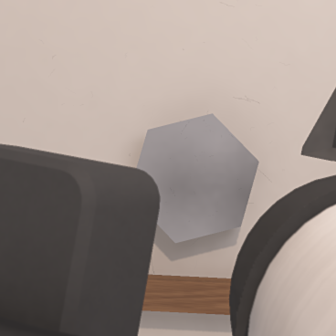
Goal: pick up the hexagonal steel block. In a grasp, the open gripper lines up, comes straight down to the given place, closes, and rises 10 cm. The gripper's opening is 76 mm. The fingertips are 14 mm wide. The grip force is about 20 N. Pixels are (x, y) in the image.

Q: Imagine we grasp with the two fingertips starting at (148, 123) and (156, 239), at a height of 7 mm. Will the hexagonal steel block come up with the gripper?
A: No.
